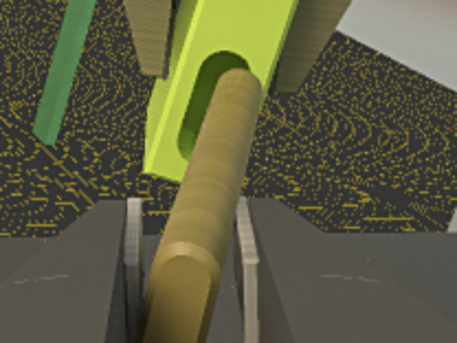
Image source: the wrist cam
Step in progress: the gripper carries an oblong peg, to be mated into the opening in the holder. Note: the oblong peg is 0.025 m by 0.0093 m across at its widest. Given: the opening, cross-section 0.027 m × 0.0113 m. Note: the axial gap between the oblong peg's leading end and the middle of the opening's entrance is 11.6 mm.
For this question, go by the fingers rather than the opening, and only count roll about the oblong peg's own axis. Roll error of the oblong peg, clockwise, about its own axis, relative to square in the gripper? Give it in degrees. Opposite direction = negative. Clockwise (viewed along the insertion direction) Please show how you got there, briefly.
Across its tip, its midline runs from (214, 119) to (248, 128)
Square in the fingers, that would run from (214, 123) to (248, 124)
So it's rolled about 14° clockwise
So: 14

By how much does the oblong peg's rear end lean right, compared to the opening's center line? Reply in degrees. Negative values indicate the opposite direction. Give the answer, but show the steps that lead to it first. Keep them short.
Tip at (231, 124)
50 mm back along its center line: (198, 240)
If it were straight, that would be at (250, 236)
The difference has a component of 52.4 px left
At about 6.42 px/mm, that's 52.4 / 6.42 = 8.2 mm
Its rear end leans asin(8.2 / 50) = 9° that way, so its tip points right
So: -9

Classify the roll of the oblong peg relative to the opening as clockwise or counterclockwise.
Counterclockwise

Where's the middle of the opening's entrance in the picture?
(213, 109)

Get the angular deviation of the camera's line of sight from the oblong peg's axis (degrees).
22 degrees

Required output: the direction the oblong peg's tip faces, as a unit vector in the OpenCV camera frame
[0.27, -0.22, 0.94]

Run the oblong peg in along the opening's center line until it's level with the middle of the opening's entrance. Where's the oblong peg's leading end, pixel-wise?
(228, 105)

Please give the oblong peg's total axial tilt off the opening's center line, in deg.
9 degrees
